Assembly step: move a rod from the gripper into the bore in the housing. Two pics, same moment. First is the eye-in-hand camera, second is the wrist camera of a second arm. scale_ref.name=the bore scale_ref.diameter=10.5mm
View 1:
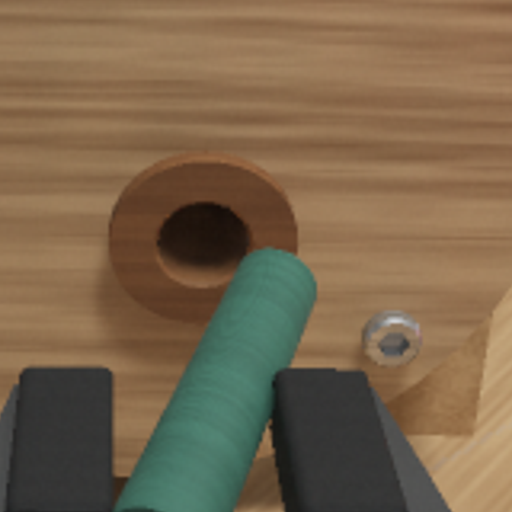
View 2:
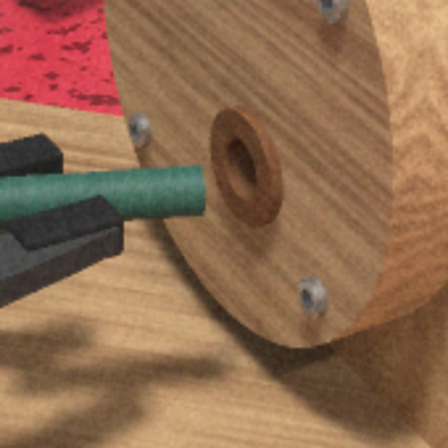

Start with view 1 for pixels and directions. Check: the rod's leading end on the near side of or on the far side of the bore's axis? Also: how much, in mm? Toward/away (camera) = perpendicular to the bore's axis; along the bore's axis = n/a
near side, 1.3 mm

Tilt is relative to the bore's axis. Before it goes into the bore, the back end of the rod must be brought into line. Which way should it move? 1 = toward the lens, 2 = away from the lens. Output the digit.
2

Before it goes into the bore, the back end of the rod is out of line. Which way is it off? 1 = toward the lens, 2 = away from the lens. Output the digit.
1

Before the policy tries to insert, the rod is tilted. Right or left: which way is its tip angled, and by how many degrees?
Right, 20.6 degrees

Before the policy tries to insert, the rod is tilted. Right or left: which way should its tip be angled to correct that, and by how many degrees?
Left, 20.6 degrees
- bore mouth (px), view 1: (203, 245)
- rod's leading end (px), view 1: (276, 285)
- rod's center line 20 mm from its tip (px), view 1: (222, 405)
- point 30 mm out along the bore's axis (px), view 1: (226, 426)
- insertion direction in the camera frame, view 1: [0.00, -0.38, 0.93]
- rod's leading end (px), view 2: (201, 190)
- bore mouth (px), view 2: (240, 168)
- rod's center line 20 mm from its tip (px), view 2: (82, 198)
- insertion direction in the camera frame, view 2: [0.84, -0.19, 0.52]
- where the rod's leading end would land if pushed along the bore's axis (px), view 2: (260, 173)
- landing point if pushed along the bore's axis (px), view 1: (263, 225)

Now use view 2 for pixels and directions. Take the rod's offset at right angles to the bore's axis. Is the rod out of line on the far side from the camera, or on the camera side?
On the camera side, 6.9 mm.

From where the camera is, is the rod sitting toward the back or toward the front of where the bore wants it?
front
